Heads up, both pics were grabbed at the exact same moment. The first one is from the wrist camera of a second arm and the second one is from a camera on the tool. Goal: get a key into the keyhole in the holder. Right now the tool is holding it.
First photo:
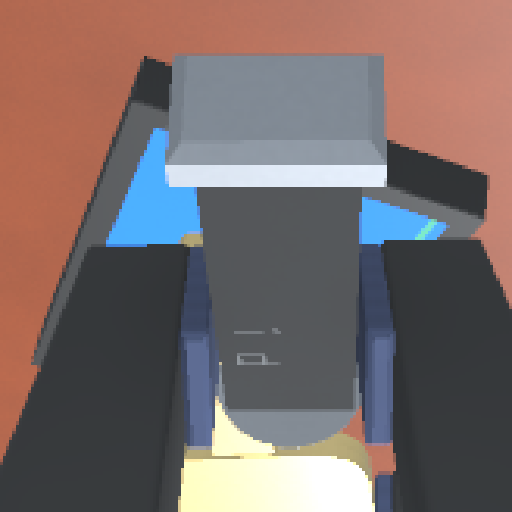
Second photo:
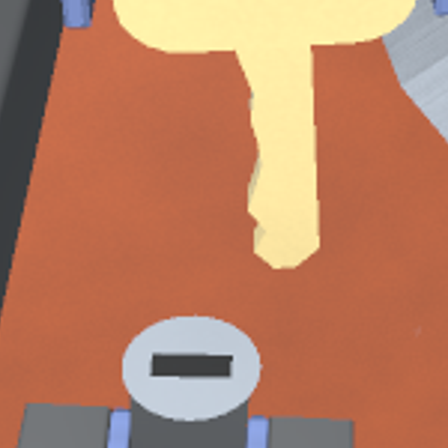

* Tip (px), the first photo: [196, 242]
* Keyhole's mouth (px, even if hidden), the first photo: [290, 380]
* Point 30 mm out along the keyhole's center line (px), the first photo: [296, 511]
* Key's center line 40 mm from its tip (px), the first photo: [256, 479]
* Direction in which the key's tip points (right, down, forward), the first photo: [-0.11, -0.65, -0.75]
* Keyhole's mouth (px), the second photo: [191, 365]
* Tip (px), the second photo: [284, 257]
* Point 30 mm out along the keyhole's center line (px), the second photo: [201, 115]
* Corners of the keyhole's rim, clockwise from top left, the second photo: [152, 353], [232, 355], [231, 378], [149, 376]
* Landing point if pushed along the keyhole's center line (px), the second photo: [284, 260]
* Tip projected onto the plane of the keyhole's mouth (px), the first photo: [195, 239]
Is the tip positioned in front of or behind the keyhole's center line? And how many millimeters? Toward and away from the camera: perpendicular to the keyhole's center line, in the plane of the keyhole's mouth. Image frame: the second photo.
Behind, 15.9 mm
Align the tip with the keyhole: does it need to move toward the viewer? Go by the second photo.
Yes
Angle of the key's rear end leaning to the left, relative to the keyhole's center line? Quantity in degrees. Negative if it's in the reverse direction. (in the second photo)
6
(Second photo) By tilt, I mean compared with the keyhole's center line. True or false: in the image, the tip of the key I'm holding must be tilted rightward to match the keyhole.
False
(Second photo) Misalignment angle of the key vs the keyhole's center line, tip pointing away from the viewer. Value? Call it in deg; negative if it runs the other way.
11
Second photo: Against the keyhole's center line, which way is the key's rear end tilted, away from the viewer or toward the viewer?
Toward
